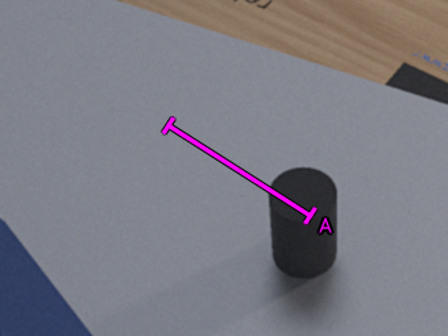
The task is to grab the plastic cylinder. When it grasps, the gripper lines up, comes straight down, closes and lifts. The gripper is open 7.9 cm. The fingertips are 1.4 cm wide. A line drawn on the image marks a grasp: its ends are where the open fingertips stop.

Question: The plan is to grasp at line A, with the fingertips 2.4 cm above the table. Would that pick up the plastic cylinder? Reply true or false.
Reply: false
